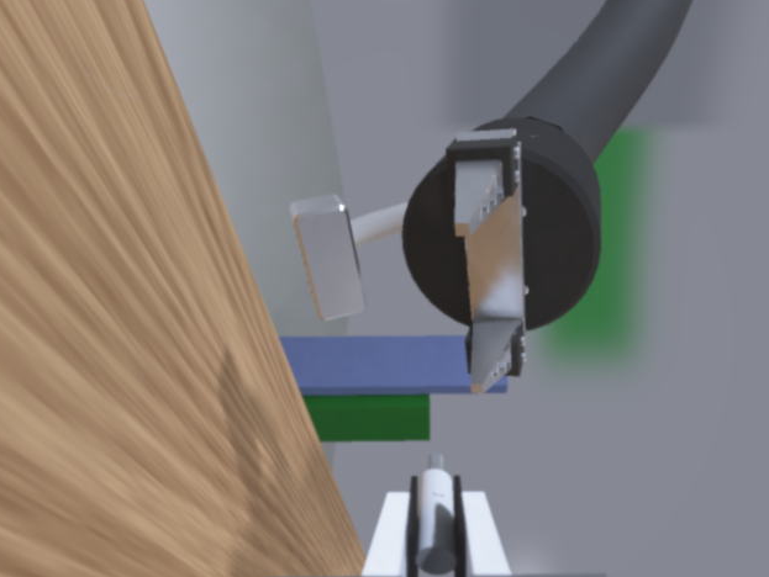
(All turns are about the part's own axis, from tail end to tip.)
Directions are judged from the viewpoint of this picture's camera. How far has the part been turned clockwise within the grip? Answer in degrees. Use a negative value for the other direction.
13
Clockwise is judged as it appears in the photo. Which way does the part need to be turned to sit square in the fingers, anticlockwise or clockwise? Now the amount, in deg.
Anticlockwise, 13 deg
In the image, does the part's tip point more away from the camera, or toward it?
Away
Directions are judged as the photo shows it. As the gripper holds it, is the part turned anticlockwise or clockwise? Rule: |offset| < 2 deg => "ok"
Clockwise
